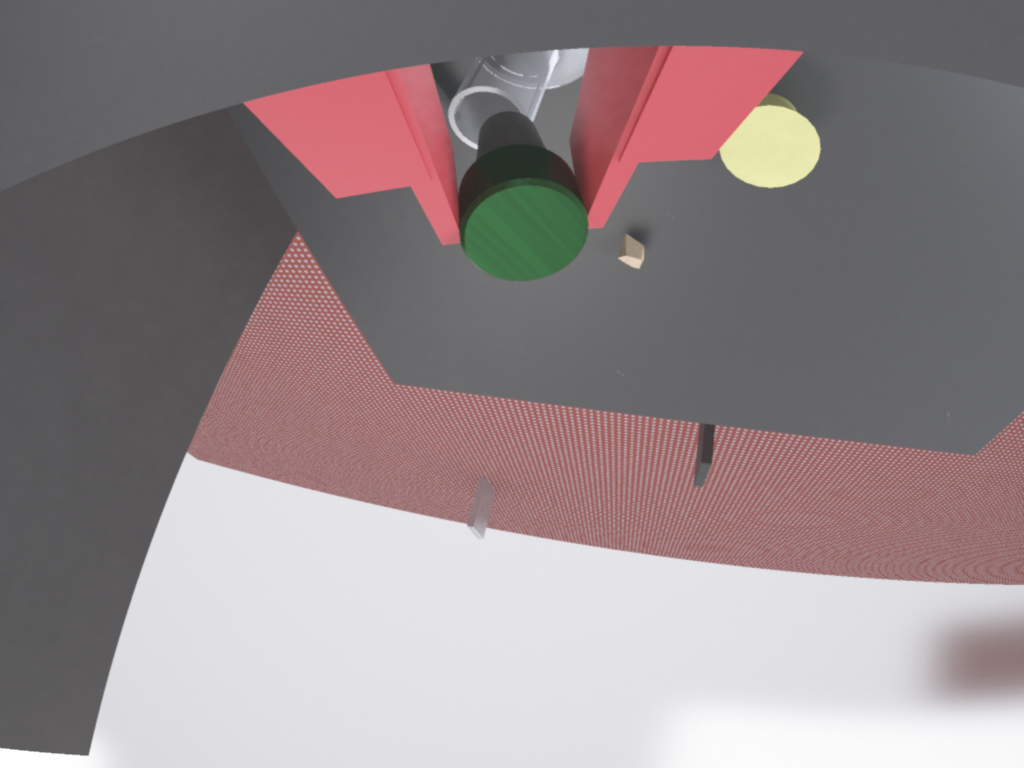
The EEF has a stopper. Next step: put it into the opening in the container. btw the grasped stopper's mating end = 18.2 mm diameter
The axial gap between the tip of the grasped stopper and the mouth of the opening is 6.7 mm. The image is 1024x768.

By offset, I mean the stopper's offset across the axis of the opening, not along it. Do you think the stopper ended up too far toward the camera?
Yes
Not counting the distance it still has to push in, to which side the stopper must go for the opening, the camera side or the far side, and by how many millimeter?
To the far side, 2.9 mm.
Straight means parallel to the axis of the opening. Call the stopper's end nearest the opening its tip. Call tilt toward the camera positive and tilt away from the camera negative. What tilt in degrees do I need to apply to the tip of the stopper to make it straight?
+16°
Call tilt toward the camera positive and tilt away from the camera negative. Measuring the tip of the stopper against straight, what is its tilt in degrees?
-16°
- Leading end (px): [507, 137]
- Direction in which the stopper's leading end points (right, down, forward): [-0.09, -0.78, 0.61]
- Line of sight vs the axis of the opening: 39 degrees
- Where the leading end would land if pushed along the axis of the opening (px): [514, 122]
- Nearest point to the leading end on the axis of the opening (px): [481, 135]
